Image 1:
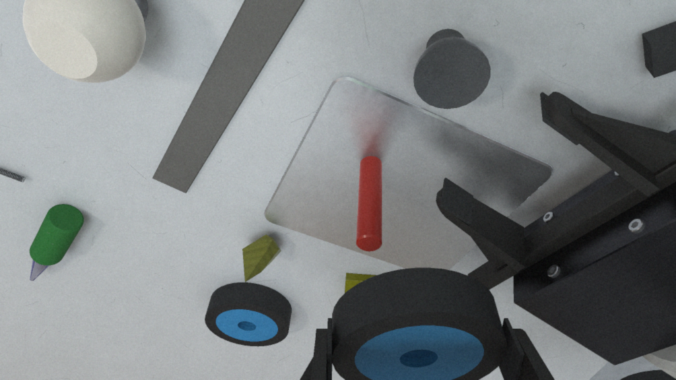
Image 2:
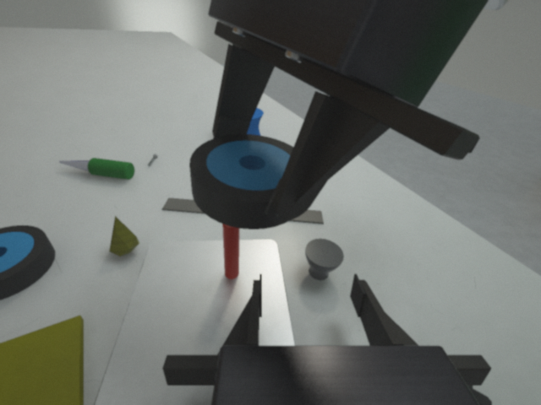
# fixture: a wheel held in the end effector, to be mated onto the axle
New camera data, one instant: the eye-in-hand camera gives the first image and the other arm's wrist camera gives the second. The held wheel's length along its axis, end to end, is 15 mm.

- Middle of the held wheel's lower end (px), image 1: (412, 314)
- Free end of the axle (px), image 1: (369, 244)
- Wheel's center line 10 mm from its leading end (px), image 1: (416, 344)
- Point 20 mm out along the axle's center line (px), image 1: (367, 291)
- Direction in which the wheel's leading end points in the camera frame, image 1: [-0.01, -0.70, 0.72]
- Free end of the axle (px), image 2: (231, 222)
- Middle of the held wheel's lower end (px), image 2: (249, 189)
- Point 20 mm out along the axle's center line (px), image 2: (230, 192)
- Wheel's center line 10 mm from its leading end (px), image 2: (251, 171)
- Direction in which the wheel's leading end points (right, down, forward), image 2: [-0.11, 0.75, 0.65]
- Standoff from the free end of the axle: 29.6 mm
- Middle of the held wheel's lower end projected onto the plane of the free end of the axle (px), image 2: (247, 236)
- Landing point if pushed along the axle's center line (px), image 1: (408, 240)
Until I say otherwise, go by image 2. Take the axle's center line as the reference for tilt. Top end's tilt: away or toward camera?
toward
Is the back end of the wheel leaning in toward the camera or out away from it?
toward
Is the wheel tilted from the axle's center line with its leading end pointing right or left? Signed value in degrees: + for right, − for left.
-2.4
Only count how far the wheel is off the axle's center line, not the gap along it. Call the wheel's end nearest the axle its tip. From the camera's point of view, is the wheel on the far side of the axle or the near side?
The near side
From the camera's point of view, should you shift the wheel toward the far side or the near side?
The far side
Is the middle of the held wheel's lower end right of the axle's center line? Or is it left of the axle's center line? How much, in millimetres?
Right, 9.0 mm
